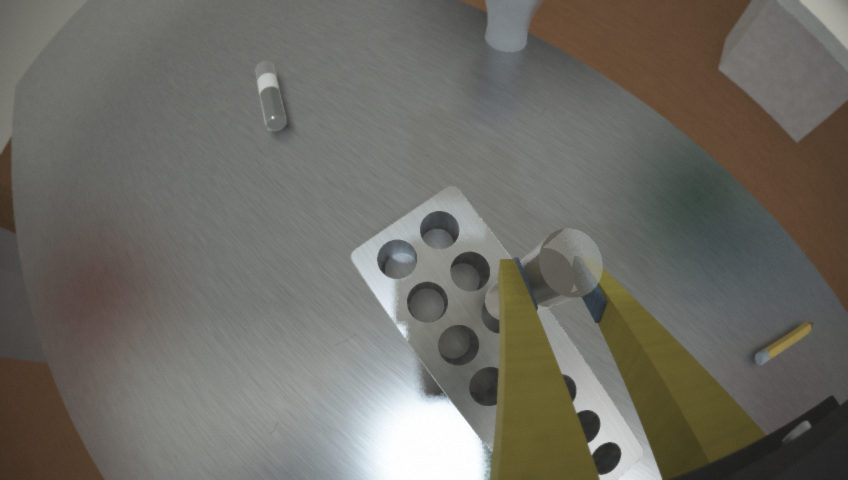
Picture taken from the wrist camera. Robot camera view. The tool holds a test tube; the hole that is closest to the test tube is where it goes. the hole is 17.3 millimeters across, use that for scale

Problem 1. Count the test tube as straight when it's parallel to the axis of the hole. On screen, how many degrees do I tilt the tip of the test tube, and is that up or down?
4°, up

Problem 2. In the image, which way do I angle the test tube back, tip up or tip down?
Tip up

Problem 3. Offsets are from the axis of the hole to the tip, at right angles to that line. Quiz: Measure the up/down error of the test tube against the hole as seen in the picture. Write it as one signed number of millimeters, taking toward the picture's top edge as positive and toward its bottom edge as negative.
+4.8 mm

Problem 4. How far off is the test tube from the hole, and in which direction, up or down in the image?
4.8 mm up

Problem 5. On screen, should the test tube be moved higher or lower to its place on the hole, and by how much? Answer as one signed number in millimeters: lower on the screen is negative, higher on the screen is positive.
-4.8 mm
